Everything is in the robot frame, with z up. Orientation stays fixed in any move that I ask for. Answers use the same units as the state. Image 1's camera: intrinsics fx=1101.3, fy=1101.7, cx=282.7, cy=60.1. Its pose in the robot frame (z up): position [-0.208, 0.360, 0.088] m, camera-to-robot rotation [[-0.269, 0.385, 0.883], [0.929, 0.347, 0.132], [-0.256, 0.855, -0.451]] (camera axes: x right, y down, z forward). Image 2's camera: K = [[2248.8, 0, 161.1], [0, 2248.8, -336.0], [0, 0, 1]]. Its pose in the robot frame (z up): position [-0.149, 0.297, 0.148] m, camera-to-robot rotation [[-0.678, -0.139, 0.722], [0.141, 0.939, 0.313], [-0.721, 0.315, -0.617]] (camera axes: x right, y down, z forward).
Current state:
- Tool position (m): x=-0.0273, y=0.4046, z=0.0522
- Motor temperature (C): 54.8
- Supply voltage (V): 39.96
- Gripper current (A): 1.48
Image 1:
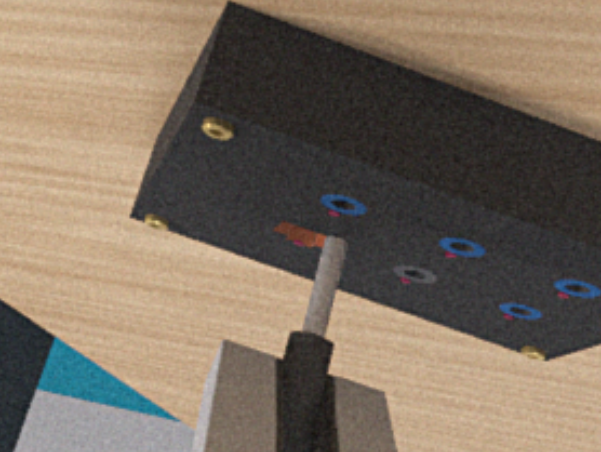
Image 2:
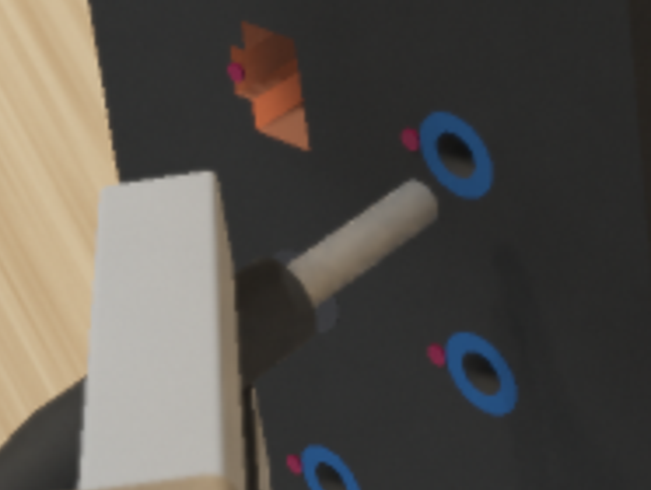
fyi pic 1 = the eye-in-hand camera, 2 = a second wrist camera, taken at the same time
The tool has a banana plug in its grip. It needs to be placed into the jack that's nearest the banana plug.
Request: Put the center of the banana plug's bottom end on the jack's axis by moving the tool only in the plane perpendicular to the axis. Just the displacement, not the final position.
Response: x=0.0025, y=0.0002, z=0.0000

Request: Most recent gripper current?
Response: 1.48 A
